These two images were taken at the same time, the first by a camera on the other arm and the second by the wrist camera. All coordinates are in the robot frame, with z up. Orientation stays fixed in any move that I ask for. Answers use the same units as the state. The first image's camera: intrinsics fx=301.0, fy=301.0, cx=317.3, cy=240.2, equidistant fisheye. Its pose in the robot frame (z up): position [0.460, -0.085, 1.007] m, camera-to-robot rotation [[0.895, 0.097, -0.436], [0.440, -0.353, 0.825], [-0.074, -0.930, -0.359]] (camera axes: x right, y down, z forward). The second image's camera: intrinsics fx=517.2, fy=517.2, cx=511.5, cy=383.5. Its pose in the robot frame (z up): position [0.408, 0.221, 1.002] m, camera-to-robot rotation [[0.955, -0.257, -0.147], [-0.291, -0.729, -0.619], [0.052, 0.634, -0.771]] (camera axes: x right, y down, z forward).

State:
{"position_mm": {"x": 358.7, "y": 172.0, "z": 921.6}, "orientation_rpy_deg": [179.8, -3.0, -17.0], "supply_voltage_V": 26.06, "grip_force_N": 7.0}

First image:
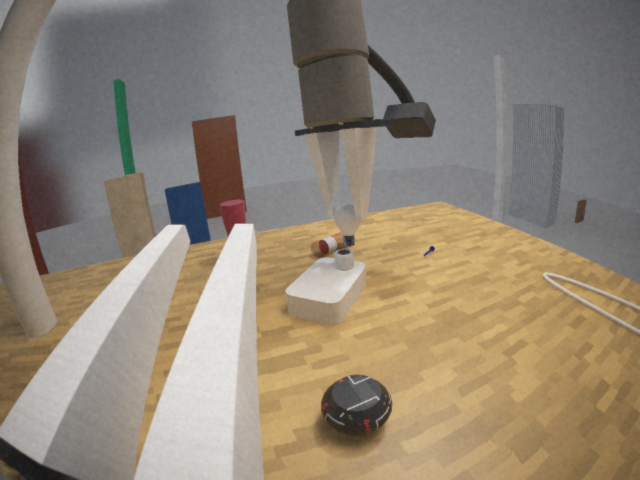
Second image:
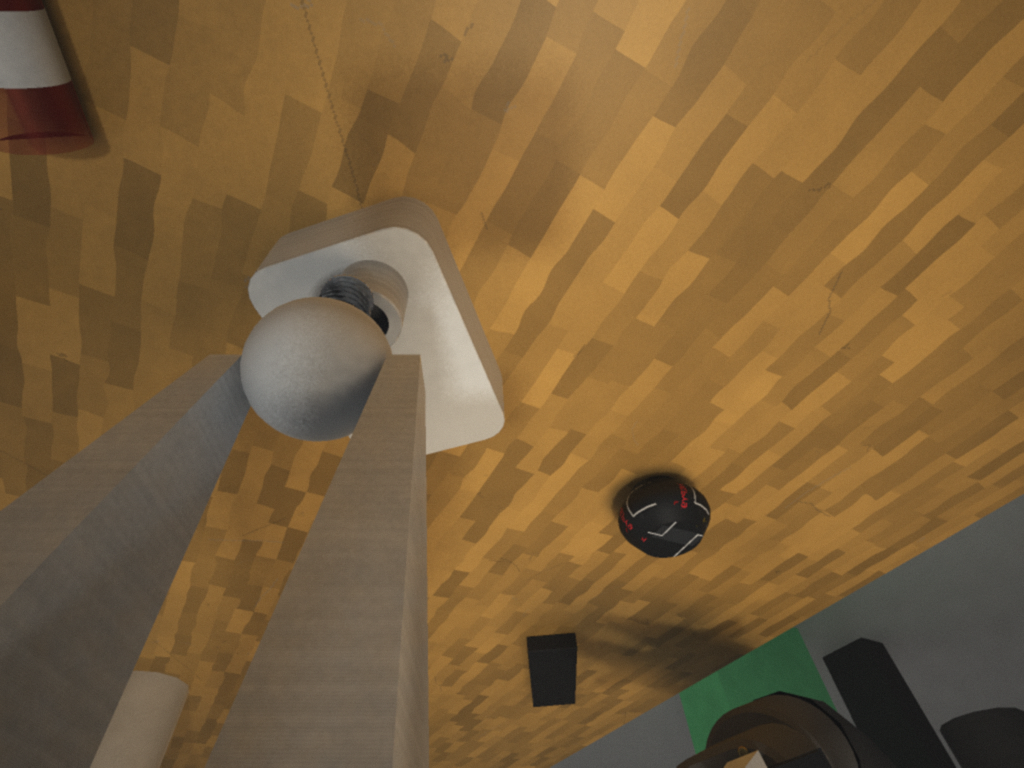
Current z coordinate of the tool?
921.6 mm
